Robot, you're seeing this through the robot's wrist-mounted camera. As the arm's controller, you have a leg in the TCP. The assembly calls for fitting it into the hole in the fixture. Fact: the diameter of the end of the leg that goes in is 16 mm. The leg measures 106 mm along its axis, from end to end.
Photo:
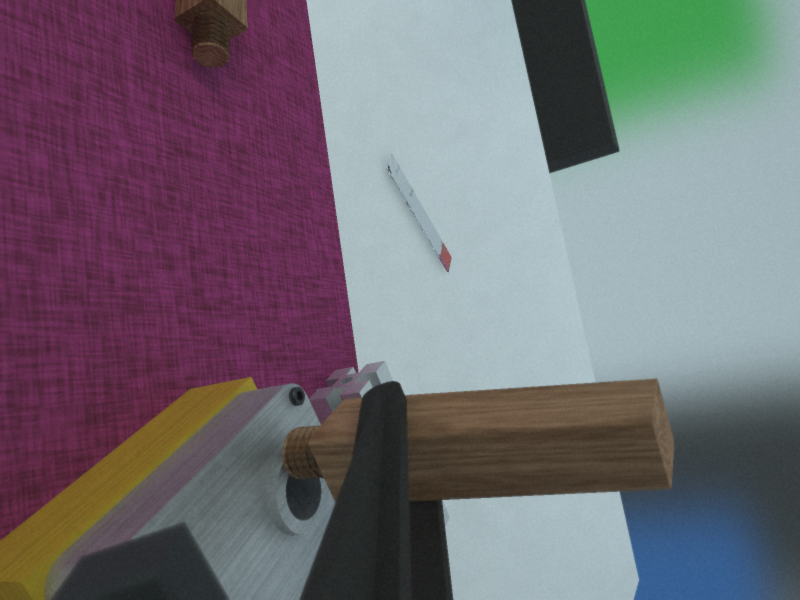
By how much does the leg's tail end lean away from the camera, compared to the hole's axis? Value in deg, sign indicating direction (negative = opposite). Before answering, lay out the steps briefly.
If it were straight, the leg would be seen about 51° from end-on
It's seen about 48° from end-on
Its tail end leans 51 - 48 = 3° closer to the camera, so its tip points farther from the camera
=> -3
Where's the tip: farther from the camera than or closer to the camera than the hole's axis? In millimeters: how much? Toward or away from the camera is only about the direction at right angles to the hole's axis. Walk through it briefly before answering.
Tip at [298, 452], hole at [304, 490]
Gap along the axis ≈ 1.3 mm
Pushed straight in, it lands at [295, 453]
Its miss has a component of 7.3 px closer to the camera
Scale that way ≈ 2.06 px/mm
Offset = 7.3 / 2.06 = 3.5 mm
=> closer, 3.5 mm
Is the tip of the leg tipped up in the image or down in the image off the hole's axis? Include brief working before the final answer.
Tip at [298, 452]
50 mm back along its center line: [440, 444]
If it were straight, that would be at [442, 436]
The difference has a component of 8.2 px down in the image
At about 3.81 px/mm, that's 8.2 / 3.81 = 2.2 mm
Its tail end leans asin(2.2 / 50) = 3° that way, so its tip points up in the image
=> up
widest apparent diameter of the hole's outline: 59 px
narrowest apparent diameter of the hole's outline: 35 px
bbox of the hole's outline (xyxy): [285, 461, 321, 520]
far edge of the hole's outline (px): [321, 488]
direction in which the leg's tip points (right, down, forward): [-0.84, 0.17, 0.51]
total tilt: 3°
